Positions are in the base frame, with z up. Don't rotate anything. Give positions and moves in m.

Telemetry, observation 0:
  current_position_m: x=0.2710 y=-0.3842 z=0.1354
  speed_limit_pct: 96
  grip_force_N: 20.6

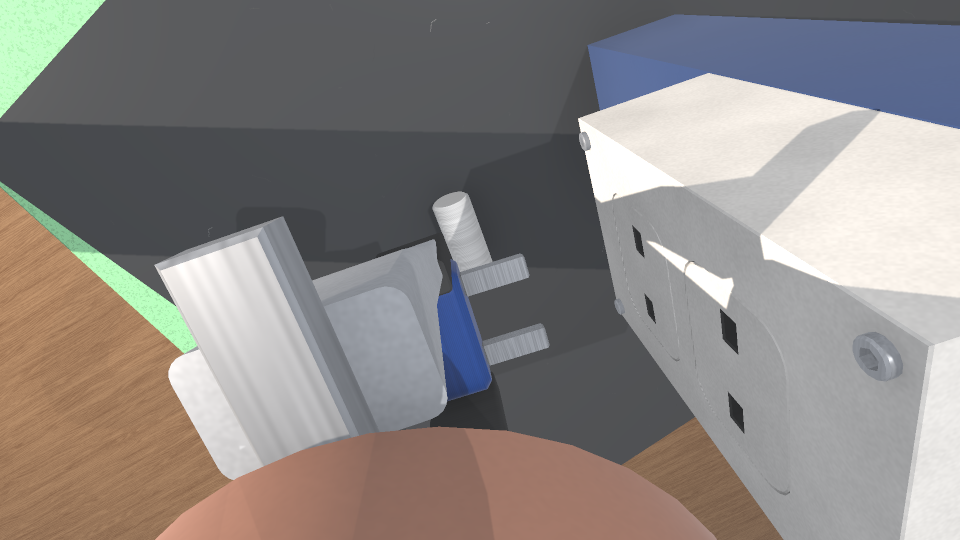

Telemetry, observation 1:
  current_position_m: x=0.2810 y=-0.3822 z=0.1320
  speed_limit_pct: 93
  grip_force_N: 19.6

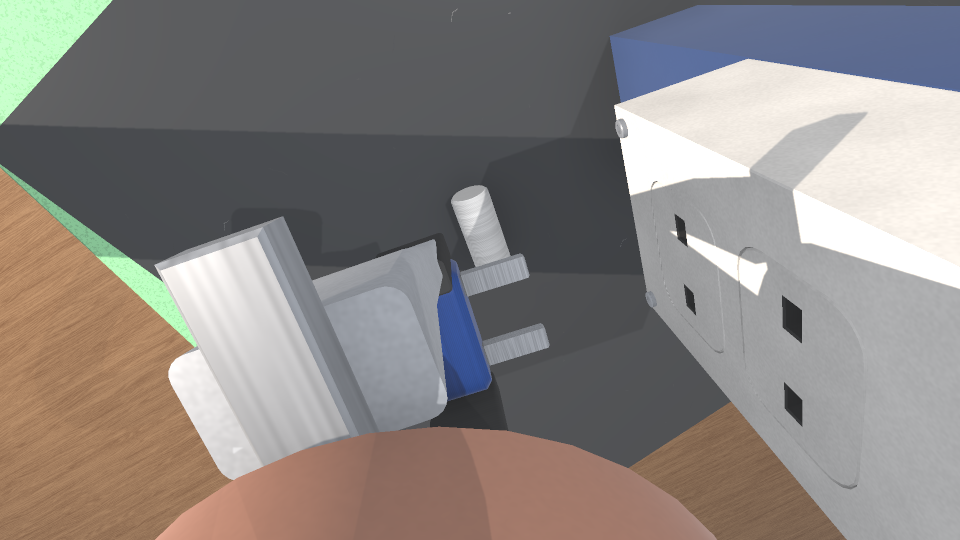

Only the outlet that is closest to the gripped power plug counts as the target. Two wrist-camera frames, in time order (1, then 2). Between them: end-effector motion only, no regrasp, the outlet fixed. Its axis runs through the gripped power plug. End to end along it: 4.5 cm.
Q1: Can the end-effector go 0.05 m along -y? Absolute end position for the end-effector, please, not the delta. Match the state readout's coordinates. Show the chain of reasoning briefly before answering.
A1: Now at x=0.2810 y=-0.3822 z=0.1320
Move by x=0.0000 y=-0.0500 z=0.0000
x: 0.2810 + 0.0000 = 0.2810
y: -0.3822 - 0.0500 = -0.4322
z: 0.1320 + 0.0000 = 0.1320
So: x=0.2810 y=-0.4322 z=0.1320

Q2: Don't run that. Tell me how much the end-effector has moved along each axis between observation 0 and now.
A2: x=0.0100 y=0.0020 z=-0.0034

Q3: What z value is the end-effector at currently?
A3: 0.1320
